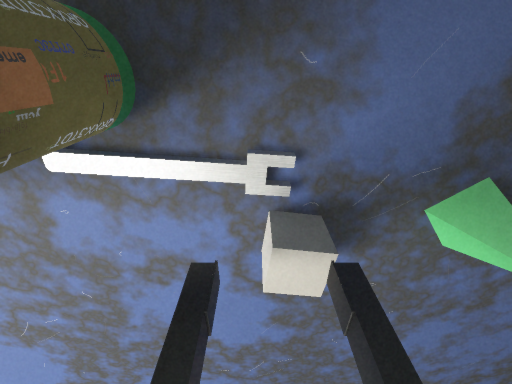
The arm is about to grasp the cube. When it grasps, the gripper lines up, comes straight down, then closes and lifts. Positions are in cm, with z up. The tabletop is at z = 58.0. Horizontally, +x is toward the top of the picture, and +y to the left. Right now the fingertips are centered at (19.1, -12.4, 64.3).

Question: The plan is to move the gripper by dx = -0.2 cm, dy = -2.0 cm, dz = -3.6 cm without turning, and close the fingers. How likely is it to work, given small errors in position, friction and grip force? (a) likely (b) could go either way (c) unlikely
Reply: a
